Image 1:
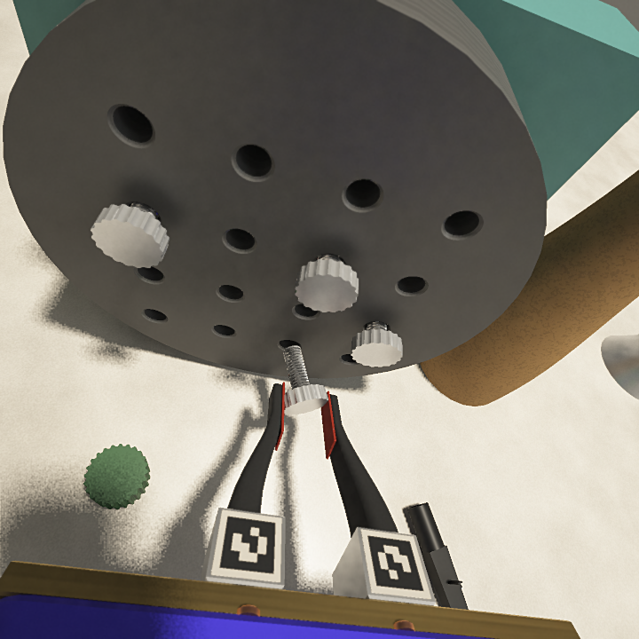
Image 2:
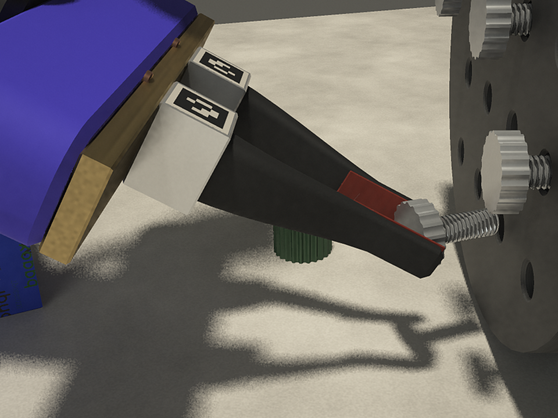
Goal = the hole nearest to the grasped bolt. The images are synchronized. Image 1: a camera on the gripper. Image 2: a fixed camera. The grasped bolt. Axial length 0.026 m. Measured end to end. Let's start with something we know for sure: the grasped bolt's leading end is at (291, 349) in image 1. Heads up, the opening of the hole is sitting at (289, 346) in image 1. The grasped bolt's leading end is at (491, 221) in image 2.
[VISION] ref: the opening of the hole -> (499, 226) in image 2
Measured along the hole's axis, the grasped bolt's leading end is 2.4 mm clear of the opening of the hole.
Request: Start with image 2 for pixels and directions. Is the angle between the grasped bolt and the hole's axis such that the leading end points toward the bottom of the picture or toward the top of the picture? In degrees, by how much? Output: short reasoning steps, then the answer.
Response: Leading end at (491, 221)
20 mm back along its center line: (428, 232)
If it were straight, that would be at (420, 221)
The difference has a component of 11.6 px toward the bottom of the picture
At about 3.59 px/mm, that's 11.6 / 3.59 = 3.2 mm
Its rear end leans asin(3.2 / 20) = 9° that way, so its leading end points toward the top of the picture
Answer: 9 degrees up
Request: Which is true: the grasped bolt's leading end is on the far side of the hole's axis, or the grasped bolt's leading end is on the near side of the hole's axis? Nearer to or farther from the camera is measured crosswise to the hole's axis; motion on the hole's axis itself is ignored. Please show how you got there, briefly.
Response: Image 2: leading end at (491, 221), hole at (499, 226)
Image 1: leading end at (291, 349), hole at (289, 346)
Let g be the gap along the axis, d the offset away from image 2's camera, and s the offset downward in image 2
s ≈ -1.4 mm
In image 2 it looks 1.9 mm out along the axis: 0.97 g + 0.25 d = 1.9
In image 1 it looks 1.2 mm across the axis (right is positive): -0.95 d + 0.32 s = 1.2
Solving: g = 2.4 mm, d = -1.7 mm
Answer: Near side
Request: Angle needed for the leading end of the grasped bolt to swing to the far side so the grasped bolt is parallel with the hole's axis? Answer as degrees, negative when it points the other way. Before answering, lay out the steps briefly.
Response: If it were straight, the grasped bolt would be seen about 76° from end-on
It's seen about 58° from end-on
Its rear end leans 76 - 58 = 18° to the near side, so its leading end points to the far side
Answer: -18
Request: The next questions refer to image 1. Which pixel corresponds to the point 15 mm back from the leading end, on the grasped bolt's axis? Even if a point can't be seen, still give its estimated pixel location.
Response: (299, 381)
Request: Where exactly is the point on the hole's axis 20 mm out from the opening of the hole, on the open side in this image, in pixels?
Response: (283, 388)
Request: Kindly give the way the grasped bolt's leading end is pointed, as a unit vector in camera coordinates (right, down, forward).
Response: [-0.24, -0.85, 0.46]
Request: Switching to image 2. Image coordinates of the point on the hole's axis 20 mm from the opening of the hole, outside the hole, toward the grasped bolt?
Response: (428, 225)
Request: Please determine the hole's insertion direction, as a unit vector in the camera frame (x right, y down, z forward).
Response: [1.00, 0.00, -0.05]
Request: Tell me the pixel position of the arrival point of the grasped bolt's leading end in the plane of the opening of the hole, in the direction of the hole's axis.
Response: (500, 221)
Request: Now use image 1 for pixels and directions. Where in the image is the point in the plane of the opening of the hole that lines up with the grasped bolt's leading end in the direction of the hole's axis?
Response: (292, 344)
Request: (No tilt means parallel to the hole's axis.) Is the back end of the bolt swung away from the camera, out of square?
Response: Yes
